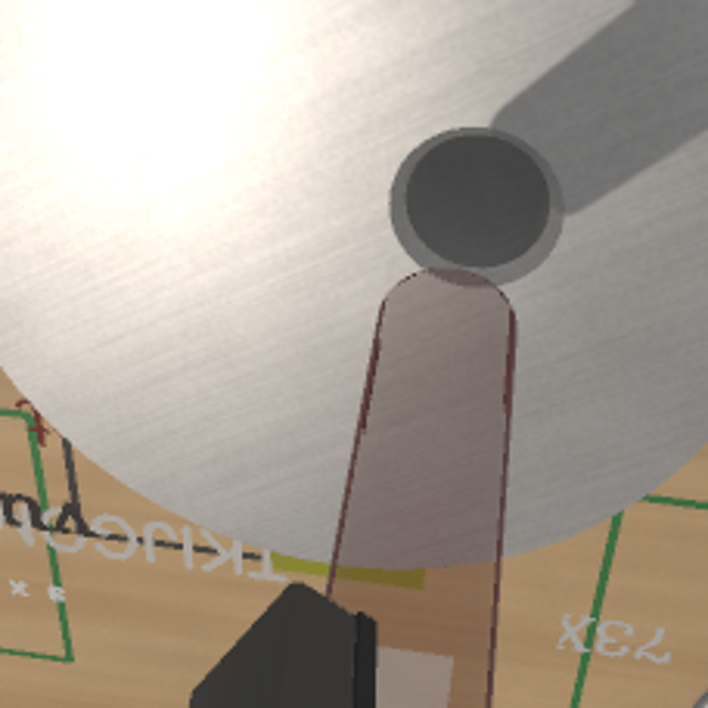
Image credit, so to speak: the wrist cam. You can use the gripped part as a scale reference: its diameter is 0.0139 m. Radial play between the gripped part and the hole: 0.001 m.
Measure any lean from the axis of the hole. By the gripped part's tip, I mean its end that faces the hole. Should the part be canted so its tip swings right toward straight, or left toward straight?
Right
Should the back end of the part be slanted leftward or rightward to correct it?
It should be slanted leftward.
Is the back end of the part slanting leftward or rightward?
It slants rightward.
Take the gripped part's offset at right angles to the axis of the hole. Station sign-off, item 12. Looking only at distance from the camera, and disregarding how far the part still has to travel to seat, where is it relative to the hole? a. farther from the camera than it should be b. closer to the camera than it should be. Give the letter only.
a
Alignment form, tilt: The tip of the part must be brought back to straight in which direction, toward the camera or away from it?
The tip must be brought back 2° away from the camera.
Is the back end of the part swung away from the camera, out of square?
Yes
